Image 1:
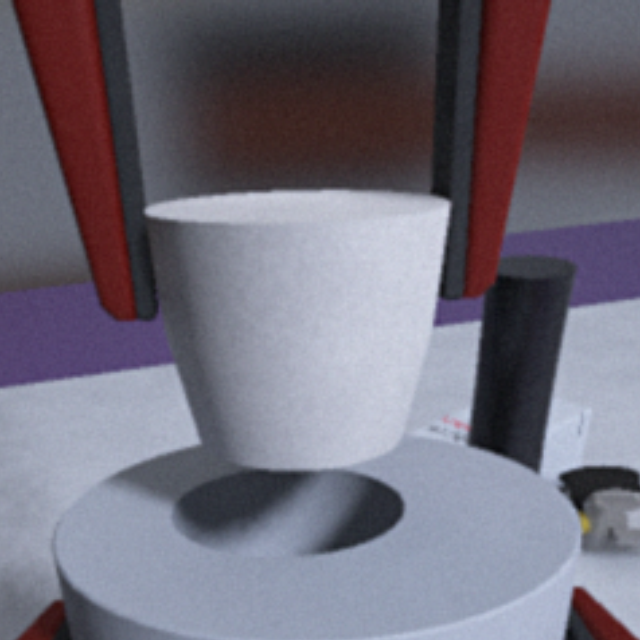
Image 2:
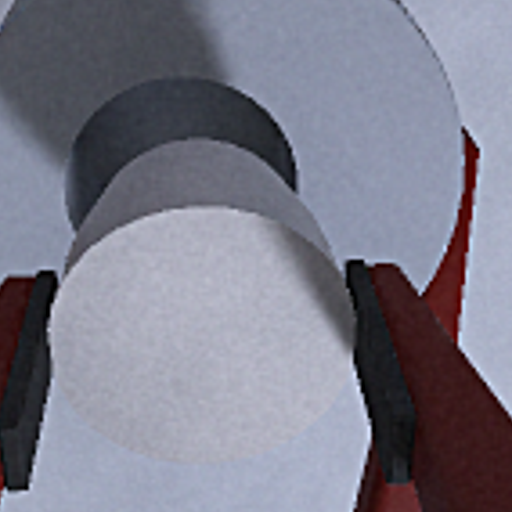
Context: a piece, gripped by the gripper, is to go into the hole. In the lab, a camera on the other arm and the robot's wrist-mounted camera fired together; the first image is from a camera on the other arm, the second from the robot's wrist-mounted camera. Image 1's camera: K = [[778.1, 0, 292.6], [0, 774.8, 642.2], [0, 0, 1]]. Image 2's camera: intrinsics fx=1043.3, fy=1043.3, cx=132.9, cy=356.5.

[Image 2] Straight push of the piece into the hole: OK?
No. Swing the piece's rear end 2 degrees nearer to the camera, pivoting on its leading end. Move the piece 2.1 mm to the left and 1.4 mm nearer to the camera. Then push it straight in.
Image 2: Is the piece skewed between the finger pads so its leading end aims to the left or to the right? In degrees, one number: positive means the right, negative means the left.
-1
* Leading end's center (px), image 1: (300, 431)
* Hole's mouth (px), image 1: (287, 506)
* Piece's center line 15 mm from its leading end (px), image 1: (298, 317)
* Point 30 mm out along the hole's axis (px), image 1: (278, 285)
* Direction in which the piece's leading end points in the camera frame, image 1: [0.02, 0.82, 0.57]
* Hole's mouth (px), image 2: (180, 192)
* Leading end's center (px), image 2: (195, 234)
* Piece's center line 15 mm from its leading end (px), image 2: (198, 290)
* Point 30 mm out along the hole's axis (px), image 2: (180, 290)
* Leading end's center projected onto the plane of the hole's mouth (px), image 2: (194, 200)
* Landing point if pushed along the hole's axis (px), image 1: (302, 508)
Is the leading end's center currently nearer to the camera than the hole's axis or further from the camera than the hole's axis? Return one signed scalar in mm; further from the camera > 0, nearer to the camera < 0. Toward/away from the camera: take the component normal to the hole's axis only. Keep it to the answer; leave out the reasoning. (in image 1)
-1.2
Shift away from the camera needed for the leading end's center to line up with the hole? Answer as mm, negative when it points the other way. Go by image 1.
1.2
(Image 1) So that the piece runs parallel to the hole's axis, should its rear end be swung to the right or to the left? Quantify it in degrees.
1 degree left
